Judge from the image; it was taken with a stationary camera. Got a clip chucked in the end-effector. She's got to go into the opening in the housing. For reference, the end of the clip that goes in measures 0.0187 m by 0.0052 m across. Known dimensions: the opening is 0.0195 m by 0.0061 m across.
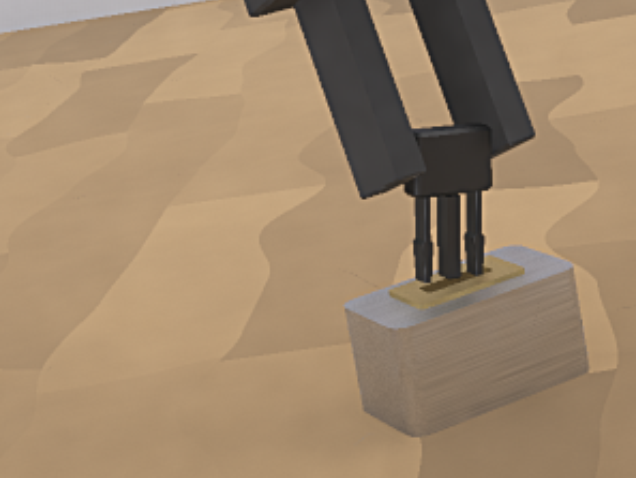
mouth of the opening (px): (456, 279)
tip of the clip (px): (449, 277)
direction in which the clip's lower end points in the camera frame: [0.02, 1.00, 0.08]
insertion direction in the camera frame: [0.17, 0.97, 0.15]
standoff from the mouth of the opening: 1.6 mm
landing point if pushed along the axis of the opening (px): (450, 283)
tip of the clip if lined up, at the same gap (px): (455, 273)

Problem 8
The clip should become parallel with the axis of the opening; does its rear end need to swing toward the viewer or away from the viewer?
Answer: toward

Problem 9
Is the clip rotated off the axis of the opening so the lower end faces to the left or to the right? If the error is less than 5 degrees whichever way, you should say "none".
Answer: left

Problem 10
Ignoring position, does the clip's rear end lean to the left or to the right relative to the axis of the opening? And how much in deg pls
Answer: 9 degrees right

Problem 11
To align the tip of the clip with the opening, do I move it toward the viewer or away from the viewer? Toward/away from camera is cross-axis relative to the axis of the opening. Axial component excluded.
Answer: away

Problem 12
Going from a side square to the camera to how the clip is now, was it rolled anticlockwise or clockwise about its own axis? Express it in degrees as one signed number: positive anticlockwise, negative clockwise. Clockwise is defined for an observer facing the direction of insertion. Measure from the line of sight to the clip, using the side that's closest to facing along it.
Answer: 30

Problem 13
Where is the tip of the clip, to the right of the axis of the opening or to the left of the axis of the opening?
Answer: left

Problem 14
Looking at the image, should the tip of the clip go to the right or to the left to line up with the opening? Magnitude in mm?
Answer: 1.6 mm right
